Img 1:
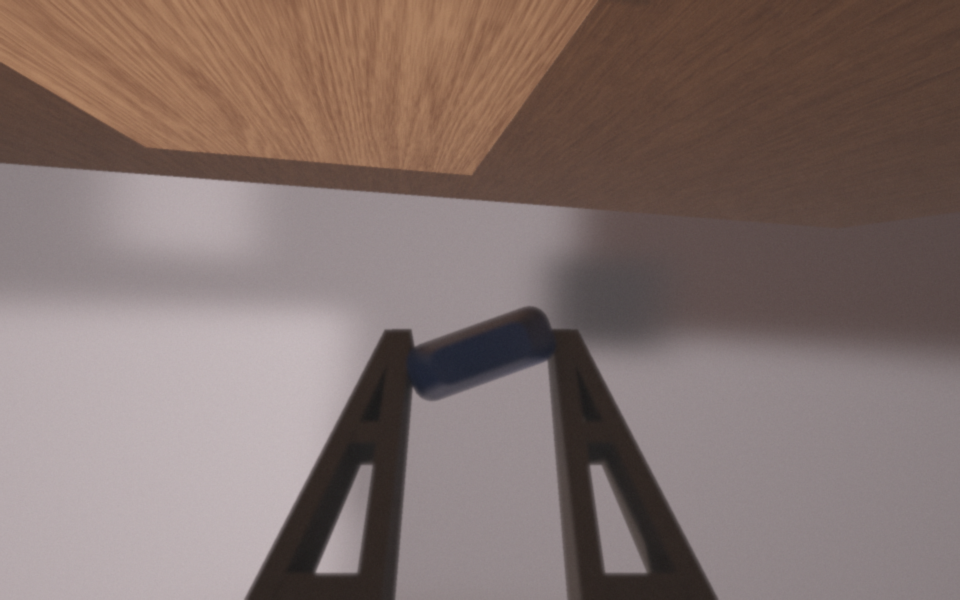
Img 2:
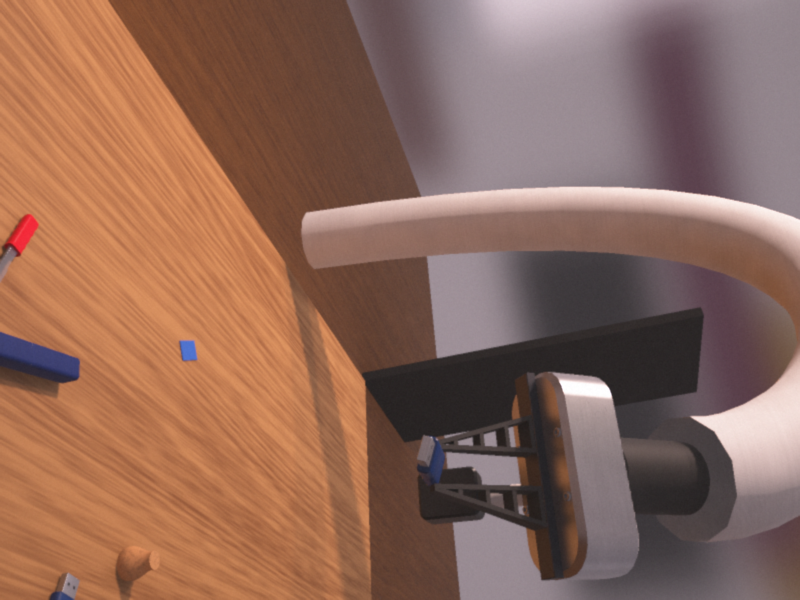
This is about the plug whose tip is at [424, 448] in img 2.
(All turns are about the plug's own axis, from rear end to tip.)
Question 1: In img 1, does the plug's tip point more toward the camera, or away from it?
Away
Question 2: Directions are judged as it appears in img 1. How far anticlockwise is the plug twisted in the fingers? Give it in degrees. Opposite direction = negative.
20
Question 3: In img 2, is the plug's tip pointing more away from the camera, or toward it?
Toward
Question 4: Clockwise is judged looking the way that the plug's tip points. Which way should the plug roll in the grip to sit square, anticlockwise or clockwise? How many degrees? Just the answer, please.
Clockwise, 20°
